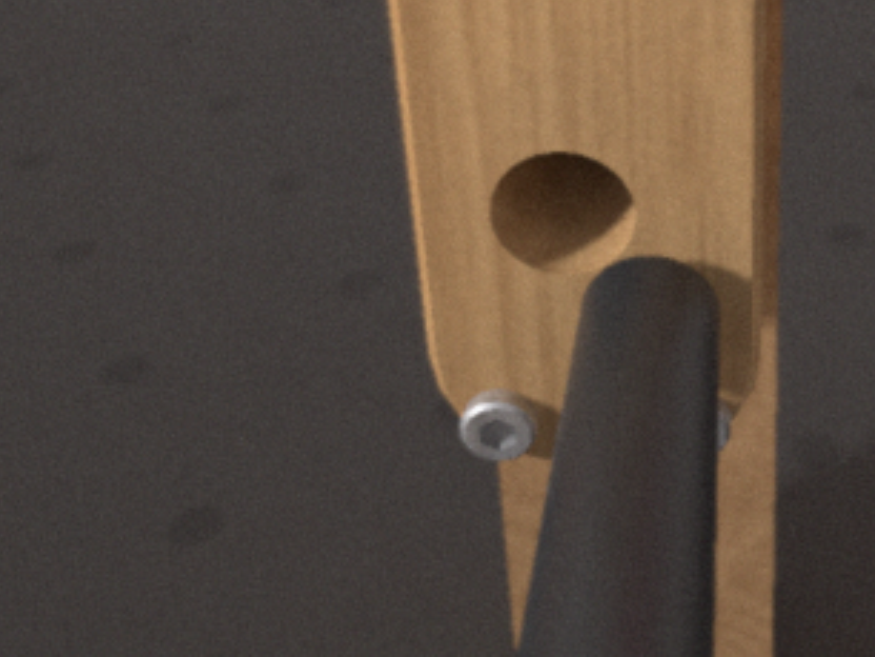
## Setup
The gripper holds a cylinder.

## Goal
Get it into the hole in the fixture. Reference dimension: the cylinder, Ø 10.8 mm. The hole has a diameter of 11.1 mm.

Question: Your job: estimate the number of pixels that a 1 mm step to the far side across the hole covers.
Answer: 11.1
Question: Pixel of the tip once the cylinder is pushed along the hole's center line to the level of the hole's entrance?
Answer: (651, 300)
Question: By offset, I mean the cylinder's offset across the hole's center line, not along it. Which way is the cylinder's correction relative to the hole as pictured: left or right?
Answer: Left
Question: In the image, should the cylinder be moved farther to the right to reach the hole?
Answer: No
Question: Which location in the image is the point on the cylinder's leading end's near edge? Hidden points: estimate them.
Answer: (660, 256)
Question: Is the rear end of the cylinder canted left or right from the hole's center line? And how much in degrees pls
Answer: left, 1°
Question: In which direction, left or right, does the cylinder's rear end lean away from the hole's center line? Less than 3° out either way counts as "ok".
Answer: ok
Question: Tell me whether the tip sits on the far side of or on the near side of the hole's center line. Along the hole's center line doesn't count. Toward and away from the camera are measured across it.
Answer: far side
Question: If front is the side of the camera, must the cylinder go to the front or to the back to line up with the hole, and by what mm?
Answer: To the front, 6.8 mm.
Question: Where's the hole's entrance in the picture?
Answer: (562, 214)
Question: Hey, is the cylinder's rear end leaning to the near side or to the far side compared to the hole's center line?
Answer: near side
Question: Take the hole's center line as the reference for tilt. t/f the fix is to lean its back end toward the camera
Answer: false
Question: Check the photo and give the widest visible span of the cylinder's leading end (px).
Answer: 141 px
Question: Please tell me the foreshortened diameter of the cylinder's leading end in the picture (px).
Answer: 117 px
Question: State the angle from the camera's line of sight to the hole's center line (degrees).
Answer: 35°
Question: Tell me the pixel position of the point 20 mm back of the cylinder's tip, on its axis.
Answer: (631, 507)
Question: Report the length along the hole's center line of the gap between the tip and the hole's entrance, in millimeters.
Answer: 1.8 mm
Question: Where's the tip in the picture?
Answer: (650, 315)
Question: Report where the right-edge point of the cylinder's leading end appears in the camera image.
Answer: (720, 324)
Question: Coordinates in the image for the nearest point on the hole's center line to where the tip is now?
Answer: (560, 228)
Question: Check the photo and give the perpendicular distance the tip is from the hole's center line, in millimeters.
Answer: 10.3 mm
